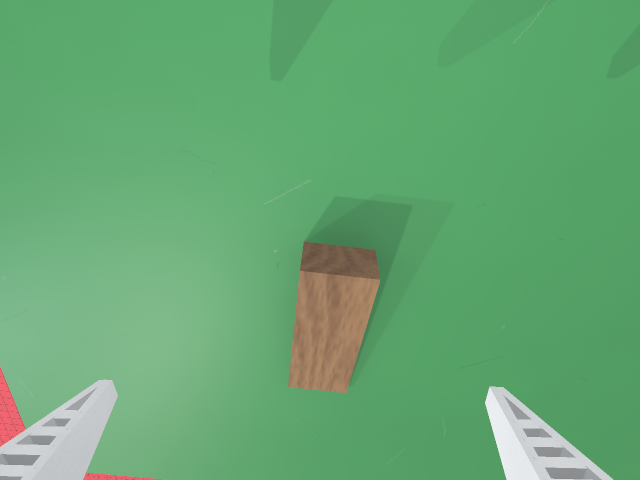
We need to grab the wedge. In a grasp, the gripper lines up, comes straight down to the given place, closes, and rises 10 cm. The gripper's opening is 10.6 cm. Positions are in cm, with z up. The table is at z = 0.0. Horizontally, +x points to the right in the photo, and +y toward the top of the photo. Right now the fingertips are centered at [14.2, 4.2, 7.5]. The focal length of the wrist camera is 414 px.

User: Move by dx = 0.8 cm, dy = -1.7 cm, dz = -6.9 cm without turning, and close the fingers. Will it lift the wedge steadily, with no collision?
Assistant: Yes.

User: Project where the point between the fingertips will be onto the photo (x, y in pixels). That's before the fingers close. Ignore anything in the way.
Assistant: [329, 290]
